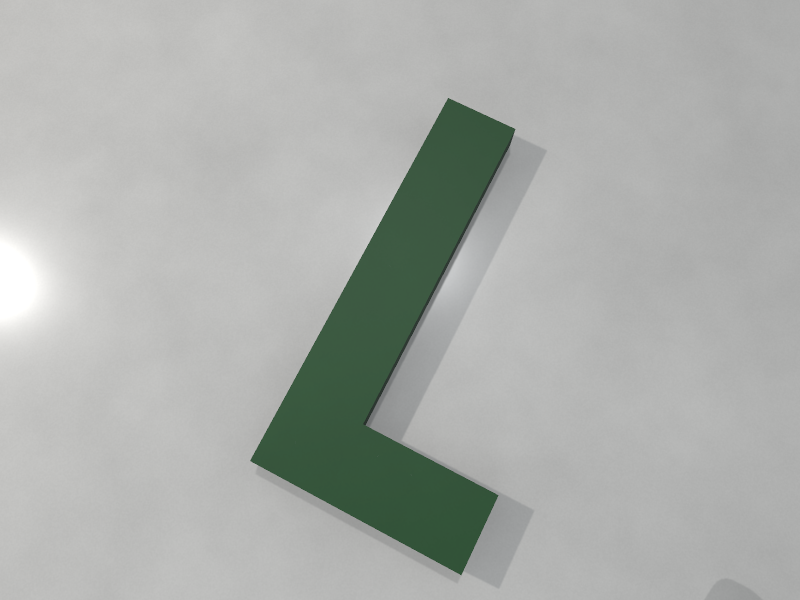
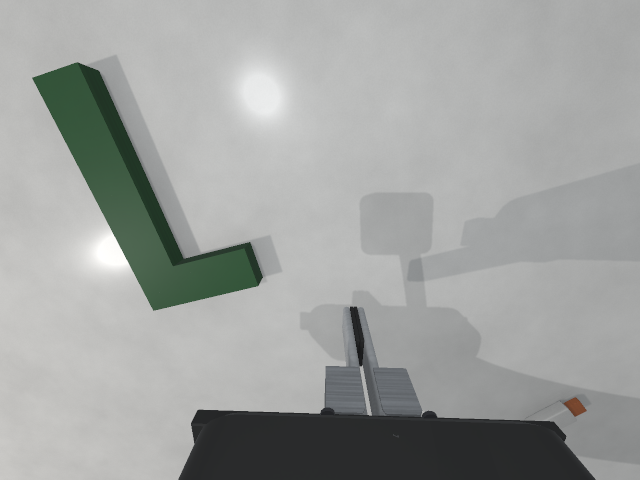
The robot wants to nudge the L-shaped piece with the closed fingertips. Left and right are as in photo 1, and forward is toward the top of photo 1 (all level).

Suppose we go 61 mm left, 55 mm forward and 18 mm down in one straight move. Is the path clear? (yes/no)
yes
